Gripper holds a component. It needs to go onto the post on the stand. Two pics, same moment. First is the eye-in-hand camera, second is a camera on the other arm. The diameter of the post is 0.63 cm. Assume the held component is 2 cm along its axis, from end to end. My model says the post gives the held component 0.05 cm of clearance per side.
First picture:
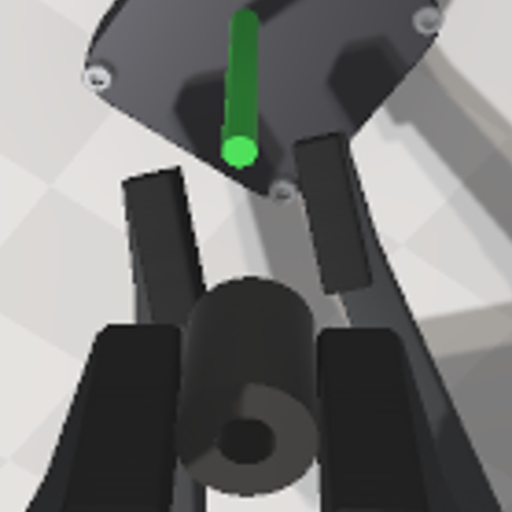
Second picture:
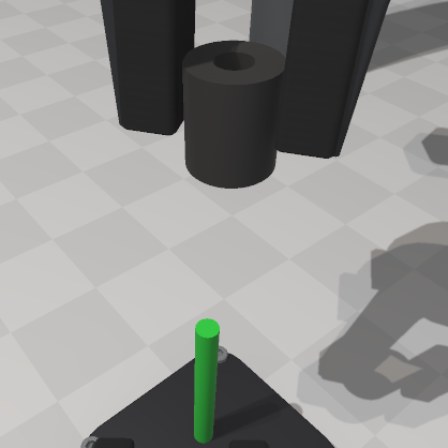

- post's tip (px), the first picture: (239, 151)
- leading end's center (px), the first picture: (251, 328)
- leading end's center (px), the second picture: (230, 162)
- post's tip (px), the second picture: (207, 328)
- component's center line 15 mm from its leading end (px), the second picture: (233, 90)
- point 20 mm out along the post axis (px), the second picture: (209, 273)
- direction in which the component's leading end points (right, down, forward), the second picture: [0.02, 0.72, 0.69]
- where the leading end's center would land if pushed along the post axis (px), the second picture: (219, 323)
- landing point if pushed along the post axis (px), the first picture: (255, 141)
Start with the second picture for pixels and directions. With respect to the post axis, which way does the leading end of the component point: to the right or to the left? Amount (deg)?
1 deg right
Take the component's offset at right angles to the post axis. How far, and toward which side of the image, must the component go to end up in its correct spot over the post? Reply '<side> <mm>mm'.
left 3mm
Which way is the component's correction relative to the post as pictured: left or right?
Left
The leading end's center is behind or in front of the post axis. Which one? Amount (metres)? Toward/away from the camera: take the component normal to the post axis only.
0.002 m behind
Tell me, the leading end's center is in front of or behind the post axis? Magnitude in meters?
0.002 m behind
